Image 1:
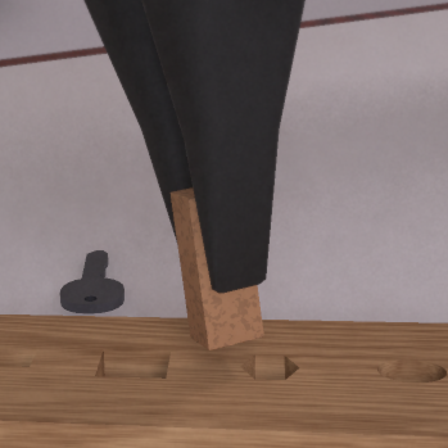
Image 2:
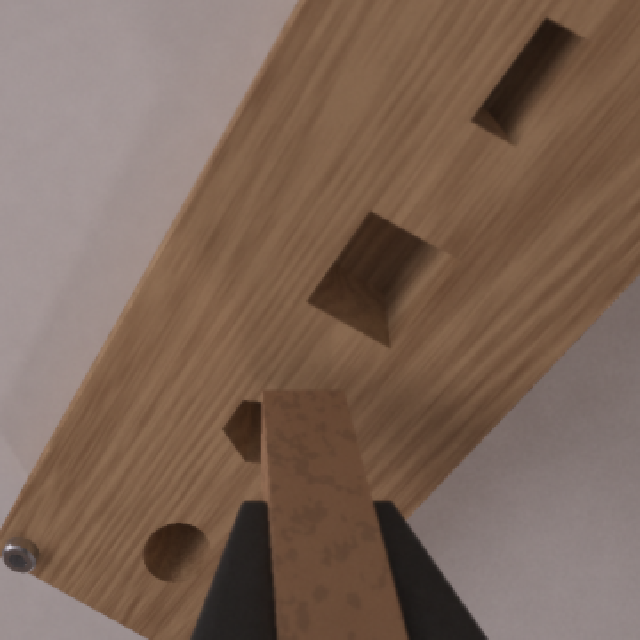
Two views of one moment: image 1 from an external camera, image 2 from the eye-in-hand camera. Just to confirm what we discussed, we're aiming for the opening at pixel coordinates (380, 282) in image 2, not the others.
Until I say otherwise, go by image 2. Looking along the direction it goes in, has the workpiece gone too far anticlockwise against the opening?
Yes
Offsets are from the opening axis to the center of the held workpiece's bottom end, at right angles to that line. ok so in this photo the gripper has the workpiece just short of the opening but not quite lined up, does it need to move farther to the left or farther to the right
farther to the right
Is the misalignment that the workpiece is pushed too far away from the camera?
Yes
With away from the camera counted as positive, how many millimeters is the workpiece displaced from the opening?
19.9 mm
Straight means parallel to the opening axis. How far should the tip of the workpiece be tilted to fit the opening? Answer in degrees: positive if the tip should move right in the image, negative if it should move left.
+9°
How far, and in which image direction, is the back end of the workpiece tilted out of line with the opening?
9° to the right
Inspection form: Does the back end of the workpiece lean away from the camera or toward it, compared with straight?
The back end leans 2° toward the camera.
